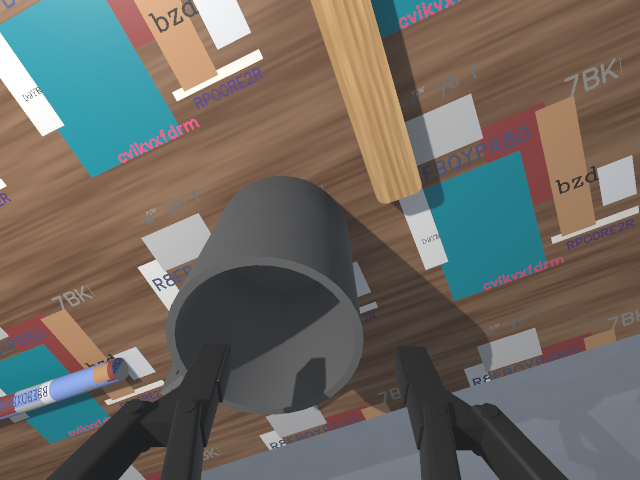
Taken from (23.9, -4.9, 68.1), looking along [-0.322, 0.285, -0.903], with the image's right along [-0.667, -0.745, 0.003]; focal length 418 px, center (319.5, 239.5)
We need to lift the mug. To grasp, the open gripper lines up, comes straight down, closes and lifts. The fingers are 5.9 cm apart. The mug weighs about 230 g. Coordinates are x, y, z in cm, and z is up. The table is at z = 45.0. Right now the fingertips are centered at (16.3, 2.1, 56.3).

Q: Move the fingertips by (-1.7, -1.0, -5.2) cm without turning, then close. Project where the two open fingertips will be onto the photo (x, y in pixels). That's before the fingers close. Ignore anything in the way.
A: (291, 289) and (414, 291)

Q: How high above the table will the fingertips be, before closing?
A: 6.1 cm

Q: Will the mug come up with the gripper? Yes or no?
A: Yes
